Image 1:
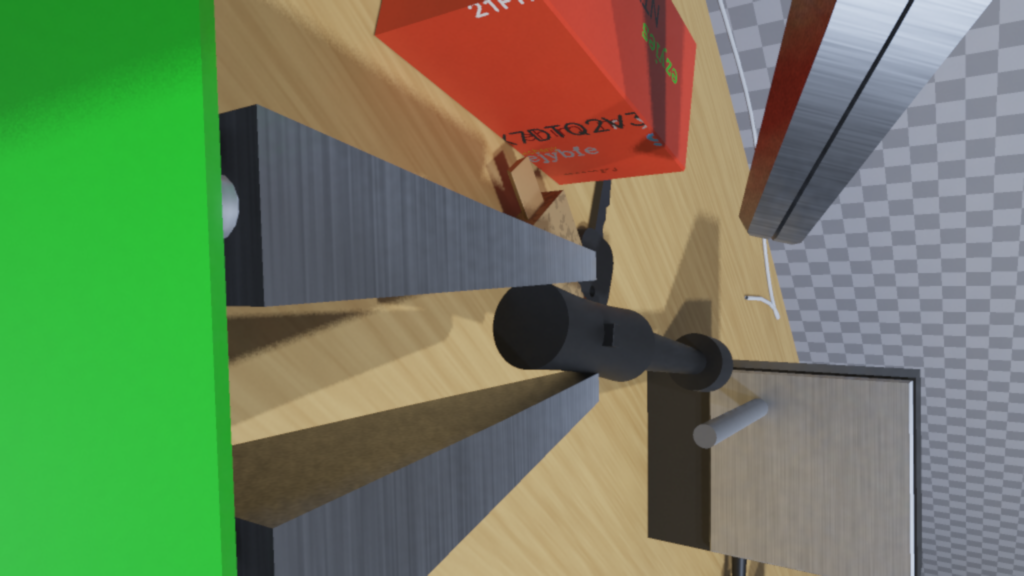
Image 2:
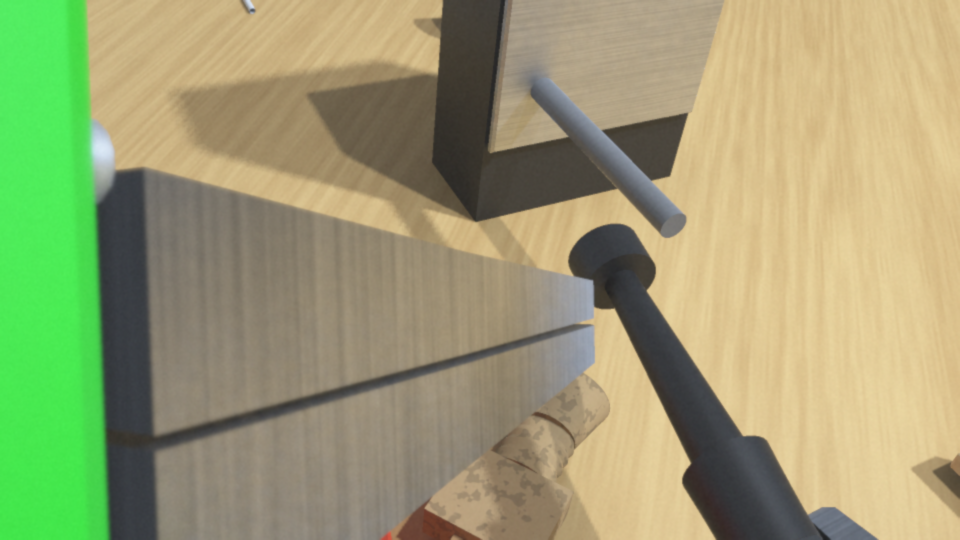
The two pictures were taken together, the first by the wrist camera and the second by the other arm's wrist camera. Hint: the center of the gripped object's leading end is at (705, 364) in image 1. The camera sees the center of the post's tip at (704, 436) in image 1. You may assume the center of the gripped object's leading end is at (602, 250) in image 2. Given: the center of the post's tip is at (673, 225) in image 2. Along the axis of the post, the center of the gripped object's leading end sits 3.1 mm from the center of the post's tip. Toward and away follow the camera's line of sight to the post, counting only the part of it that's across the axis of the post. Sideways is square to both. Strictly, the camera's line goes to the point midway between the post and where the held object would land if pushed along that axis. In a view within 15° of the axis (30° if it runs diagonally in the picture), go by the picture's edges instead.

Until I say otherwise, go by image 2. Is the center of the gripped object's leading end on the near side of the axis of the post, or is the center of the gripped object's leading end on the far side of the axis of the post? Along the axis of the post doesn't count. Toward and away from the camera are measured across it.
Near side
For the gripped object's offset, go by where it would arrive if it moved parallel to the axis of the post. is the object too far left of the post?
yes
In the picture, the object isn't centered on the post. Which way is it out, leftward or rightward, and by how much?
Leftward, 14.9 mm
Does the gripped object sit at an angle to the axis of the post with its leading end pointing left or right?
Right
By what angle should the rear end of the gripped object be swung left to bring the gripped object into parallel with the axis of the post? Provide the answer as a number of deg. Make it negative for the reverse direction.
-8
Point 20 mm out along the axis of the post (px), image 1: (680, 449)
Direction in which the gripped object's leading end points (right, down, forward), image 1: [0.58, 0.17, 0.80]
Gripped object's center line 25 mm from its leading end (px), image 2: (652, 337)
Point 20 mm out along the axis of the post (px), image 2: (729, 283)
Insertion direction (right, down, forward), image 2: [-0.44, -0.63, 0.64]
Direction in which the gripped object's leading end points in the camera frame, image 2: [-0.29, -0.68, 0.68]
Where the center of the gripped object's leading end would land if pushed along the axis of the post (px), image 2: (594, 242)
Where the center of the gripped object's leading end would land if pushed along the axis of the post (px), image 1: (709, 363)
